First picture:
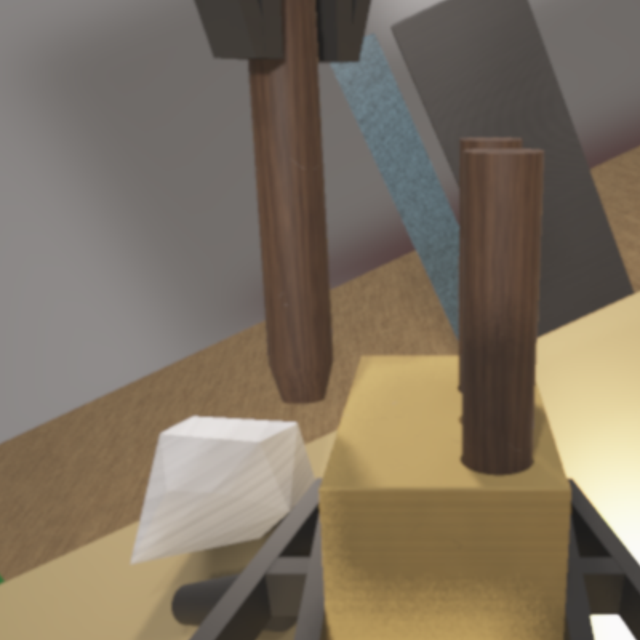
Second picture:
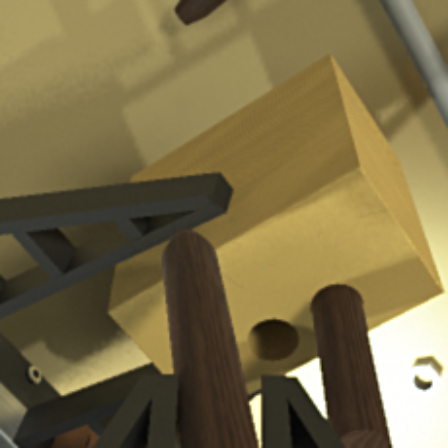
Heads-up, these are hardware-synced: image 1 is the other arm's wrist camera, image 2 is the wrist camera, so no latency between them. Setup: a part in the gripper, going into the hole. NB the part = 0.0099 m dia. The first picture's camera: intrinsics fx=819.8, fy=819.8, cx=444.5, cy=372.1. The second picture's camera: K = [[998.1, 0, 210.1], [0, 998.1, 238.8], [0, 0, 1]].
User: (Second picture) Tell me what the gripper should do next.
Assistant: Swing the part's tail end 6° left and 6° away from the camera, pivoting on its tip. Shift the part 16.1 mm right and 24.0 mm away from the camera. Then push it straight in.
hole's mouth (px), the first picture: (491, 420)
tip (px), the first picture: (303, 399)
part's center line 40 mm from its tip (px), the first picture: (287, 129)
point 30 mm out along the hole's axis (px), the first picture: (495, 226)
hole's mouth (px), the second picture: (273, 340)
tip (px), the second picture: (187, 245)
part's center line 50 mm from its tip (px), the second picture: (212, 397)
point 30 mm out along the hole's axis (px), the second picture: (280, 443)
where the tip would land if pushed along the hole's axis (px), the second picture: (187, 236)
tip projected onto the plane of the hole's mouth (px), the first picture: (304, 421)

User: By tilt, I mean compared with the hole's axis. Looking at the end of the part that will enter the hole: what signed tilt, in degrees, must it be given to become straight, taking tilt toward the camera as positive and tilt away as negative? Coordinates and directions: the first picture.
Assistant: -8°

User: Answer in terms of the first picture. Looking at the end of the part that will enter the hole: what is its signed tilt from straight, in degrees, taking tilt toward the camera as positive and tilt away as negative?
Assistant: 8°
